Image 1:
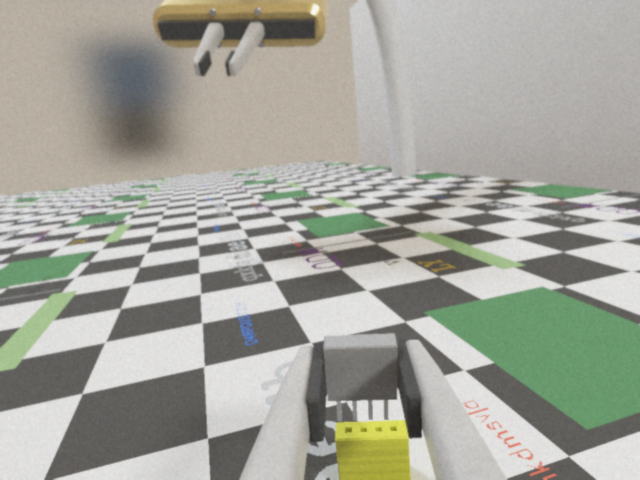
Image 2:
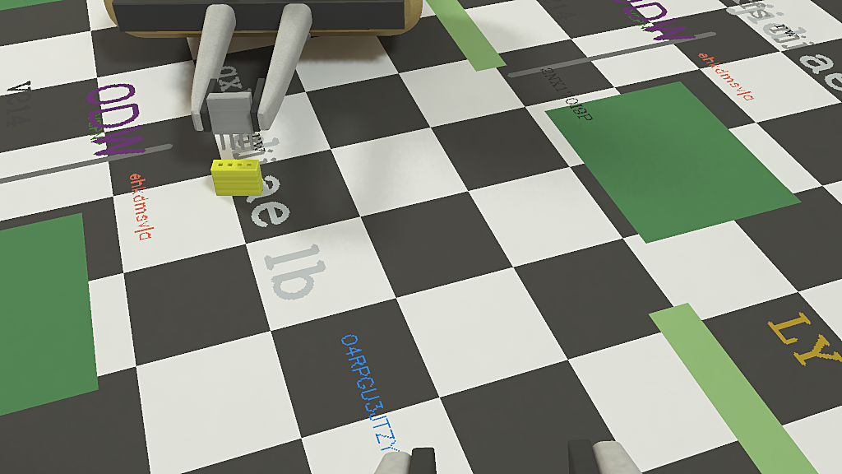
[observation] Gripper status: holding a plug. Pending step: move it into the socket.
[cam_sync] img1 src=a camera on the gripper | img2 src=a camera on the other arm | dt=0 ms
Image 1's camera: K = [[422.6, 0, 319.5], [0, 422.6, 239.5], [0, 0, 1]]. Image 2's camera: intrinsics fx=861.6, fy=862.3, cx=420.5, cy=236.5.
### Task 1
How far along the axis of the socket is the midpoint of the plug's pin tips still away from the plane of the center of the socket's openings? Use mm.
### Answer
5.0 mm
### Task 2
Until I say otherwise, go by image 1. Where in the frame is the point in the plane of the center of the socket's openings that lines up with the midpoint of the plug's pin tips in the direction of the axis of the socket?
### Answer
(364, 437)
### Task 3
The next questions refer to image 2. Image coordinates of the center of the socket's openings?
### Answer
(234, 164)
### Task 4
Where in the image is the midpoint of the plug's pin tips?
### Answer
(238, 149)
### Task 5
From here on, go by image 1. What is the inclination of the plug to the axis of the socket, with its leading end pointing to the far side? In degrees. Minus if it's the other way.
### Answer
9.1
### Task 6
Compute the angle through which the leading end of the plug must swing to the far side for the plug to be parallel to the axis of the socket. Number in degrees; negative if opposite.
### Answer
-9.1
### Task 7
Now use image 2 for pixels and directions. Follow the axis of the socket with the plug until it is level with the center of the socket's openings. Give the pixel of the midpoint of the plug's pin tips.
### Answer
(240, 159)
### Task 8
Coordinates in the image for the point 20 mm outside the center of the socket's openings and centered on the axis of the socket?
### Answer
(225, 120)
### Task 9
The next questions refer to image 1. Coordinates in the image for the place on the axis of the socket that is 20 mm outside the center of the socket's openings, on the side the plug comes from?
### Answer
(365, 352)
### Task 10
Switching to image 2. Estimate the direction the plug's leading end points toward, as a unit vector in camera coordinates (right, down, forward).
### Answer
[0.04, 0.82, 0.57]
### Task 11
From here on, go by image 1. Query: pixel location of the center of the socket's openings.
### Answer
(370, 428)
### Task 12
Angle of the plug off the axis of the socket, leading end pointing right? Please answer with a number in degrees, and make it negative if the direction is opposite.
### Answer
-1.6
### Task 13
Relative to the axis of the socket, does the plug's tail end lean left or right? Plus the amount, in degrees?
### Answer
Right, 1.6°
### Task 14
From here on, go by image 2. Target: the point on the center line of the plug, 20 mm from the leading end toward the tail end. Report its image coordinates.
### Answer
(229, 99)
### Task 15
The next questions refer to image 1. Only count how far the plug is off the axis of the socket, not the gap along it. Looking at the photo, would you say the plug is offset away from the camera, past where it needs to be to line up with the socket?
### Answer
No
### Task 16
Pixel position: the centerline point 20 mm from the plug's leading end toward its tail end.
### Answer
(359, 346)
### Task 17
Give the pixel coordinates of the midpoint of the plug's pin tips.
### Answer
(362, 418)
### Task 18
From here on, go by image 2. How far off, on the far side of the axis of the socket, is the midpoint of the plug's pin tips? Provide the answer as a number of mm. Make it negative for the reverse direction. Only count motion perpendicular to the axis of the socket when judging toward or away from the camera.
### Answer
2.1
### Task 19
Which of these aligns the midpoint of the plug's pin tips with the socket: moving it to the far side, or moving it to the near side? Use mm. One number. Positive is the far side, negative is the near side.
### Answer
-2.1
